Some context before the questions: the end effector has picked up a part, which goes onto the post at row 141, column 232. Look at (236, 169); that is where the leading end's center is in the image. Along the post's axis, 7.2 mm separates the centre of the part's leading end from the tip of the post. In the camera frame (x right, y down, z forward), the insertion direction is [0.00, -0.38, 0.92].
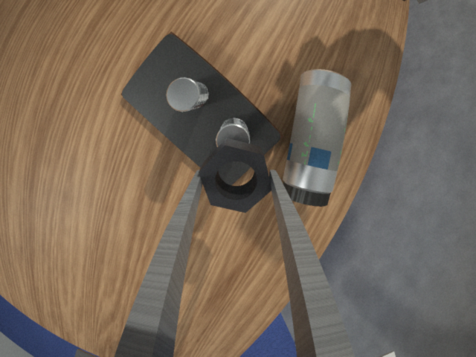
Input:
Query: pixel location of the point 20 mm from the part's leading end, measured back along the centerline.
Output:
(235, 181)
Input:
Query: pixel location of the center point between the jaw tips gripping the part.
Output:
(236, 173)
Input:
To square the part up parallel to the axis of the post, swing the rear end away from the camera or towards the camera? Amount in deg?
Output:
0°
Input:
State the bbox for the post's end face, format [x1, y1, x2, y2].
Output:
[216, 125, 248, 156]
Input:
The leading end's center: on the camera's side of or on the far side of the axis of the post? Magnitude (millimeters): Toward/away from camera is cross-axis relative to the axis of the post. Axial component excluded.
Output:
Far side, 17.5 mm
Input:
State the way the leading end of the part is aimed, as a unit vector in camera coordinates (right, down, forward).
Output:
[0.00, -0.38, 0.92]
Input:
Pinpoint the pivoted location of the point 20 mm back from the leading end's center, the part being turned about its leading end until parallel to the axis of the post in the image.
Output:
(235, 181)
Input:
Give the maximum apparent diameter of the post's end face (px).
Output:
32 px
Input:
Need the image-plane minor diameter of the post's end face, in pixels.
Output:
31 px
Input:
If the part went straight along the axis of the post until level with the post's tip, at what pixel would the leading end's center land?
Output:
(236, 165)
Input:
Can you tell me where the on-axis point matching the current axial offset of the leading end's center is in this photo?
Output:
(232, 143)
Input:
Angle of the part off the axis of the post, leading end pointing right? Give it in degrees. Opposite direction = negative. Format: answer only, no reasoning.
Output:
0
